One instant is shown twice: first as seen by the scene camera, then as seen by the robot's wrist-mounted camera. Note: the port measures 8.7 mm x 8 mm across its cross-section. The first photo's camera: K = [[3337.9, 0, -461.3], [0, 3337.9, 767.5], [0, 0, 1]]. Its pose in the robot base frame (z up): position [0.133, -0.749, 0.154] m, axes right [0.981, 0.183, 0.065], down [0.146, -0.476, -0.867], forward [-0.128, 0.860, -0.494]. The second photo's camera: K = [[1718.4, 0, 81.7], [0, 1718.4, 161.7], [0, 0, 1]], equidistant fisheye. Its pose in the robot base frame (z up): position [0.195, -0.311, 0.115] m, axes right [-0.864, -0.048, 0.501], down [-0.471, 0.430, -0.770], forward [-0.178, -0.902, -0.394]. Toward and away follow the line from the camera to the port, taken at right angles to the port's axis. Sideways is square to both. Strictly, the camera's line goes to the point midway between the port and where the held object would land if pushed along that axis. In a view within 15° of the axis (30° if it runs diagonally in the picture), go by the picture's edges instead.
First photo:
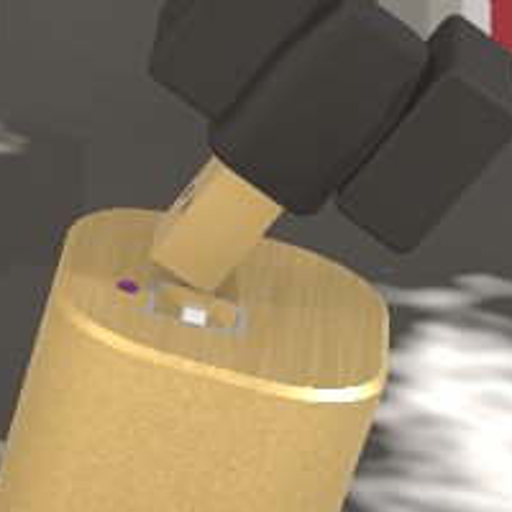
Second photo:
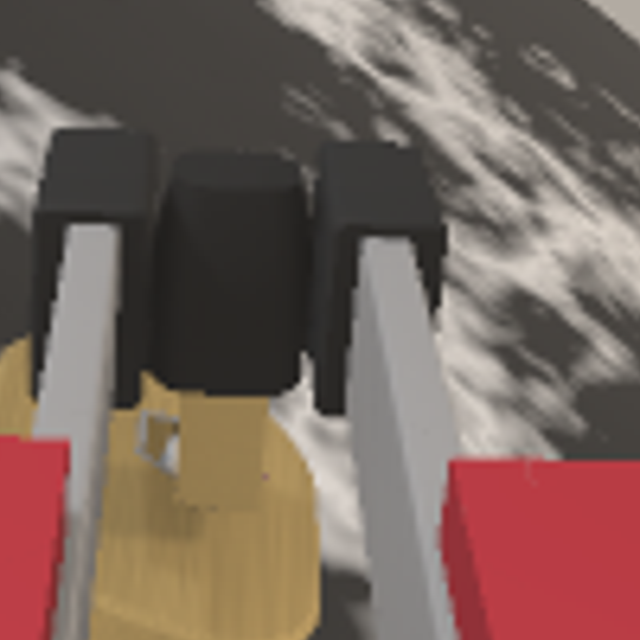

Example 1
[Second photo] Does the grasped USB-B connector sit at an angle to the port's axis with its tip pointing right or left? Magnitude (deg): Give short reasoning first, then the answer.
Tip at x=215, y=487
30 mm back along its center line: x=237, y=171
If it were straight, that would be at x=373, y=209
The difference has a component of 136.4 px left
At about 12.44 px/mm, that's 136.4 / 12.44 = 11.0 mm
Its back end leans asin(11.0 / 30) = 22° that way, so its tip points right
=> right, 22 deg
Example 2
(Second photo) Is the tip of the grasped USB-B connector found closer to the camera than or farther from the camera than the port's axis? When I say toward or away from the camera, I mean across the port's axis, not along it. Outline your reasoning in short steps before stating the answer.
The second photo: tip at x=215, y=487, port at x=186, y=450
The first photo: tip at x=181, y=264, port at x=197, y=307
Let g be the gap along the axis, d the offset away from the second photo's camera, and s the offset to the right in the second photo
s ≈ 3.9 mm
In the second photo it looks -1.6 mm out along the axis: 0.86 g + 0.52 d - 0.01 s = -1.6
In the first photo it looks 3.6 mm out along the axis: 0.94 g - 0.34 d + 0.07 s = 3.6
Solving: g = 1.5 mm, d = -5.5 mm
=> closer
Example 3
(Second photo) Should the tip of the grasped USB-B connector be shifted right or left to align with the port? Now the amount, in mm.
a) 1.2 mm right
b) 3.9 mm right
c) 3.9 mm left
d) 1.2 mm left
c
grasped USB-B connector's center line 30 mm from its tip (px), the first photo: x=382, y=24
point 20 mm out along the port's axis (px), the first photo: x=259, y=112
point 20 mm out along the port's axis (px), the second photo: x=282, y=275
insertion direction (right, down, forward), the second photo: [-0.39, 0.83, 0.41]
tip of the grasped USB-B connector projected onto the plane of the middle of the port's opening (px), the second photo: x=208, y=500
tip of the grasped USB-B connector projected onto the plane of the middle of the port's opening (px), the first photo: x=176, y=278
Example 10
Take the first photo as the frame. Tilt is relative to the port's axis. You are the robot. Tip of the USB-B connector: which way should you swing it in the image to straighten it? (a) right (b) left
a
